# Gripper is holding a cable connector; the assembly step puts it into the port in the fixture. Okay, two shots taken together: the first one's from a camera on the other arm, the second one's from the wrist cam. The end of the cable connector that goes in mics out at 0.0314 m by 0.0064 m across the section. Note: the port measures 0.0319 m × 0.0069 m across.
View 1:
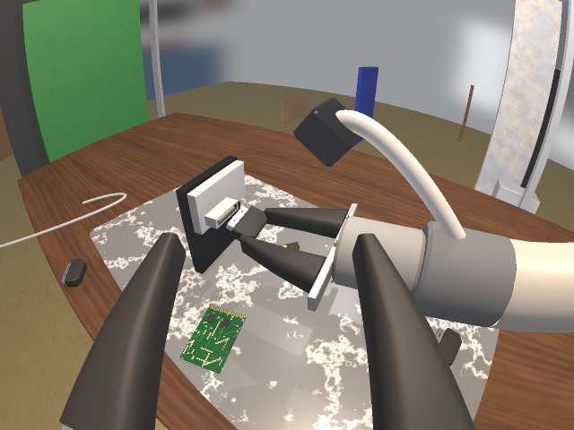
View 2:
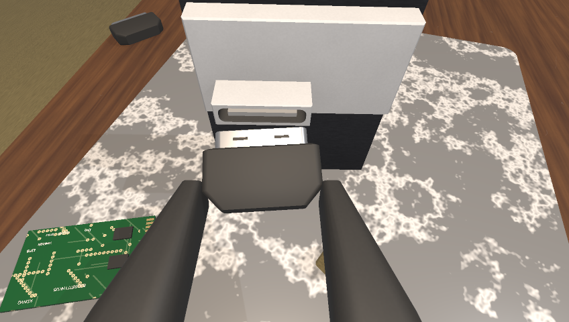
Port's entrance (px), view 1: [227, 214]
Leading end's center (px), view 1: [234, 216]
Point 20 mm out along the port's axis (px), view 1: [246, 219]
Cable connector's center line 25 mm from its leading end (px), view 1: [258, 229]
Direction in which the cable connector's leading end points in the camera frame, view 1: [-0.88, -0.47, 0.07]
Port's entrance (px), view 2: [262, 115]
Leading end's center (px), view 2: [261, 132]
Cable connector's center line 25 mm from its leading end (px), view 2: [264, 203]
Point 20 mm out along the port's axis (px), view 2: [259, 160]
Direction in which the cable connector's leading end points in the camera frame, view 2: [-0.06, -0.95, 0.30]
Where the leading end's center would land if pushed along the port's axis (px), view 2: [262, 115]
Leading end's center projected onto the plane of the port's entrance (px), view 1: [227, 214]
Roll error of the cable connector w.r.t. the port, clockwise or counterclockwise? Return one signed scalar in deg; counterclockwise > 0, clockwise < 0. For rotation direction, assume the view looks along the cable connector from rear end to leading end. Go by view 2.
1
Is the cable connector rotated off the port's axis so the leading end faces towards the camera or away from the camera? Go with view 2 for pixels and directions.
Towards
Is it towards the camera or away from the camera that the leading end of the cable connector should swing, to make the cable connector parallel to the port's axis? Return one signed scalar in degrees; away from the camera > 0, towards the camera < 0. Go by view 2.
19
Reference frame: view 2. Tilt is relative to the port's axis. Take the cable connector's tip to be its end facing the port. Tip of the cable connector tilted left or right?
Left
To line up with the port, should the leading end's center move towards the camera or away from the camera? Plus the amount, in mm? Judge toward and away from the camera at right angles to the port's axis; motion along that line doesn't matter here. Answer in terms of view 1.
0 mm
